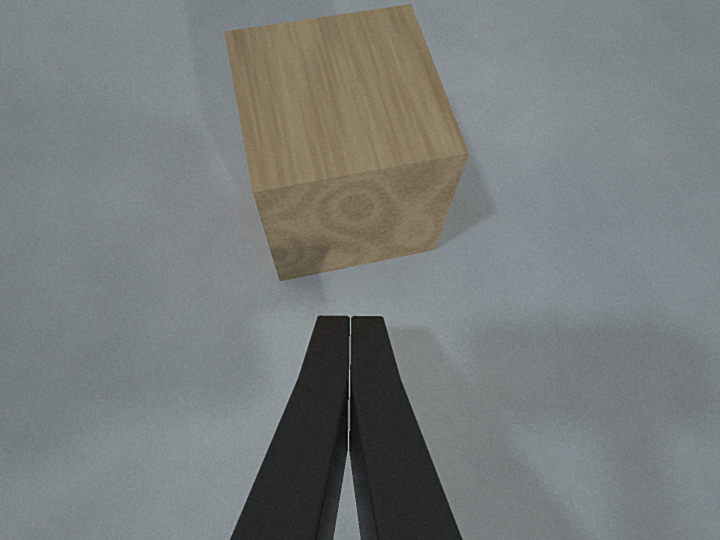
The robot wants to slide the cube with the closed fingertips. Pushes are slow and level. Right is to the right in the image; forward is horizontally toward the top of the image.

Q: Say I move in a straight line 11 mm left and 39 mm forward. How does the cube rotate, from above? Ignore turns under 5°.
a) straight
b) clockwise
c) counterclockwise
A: b

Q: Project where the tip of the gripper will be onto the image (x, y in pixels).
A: (304, 195)

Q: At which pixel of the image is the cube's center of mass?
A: (340, 152)

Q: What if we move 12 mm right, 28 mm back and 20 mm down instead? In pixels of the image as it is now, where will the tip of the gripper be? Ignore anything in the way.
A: (403, 498)

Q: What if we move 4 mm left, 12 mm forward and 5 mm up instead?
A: (332, 288)

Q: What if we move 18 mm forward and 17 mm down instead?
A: (350, 299)
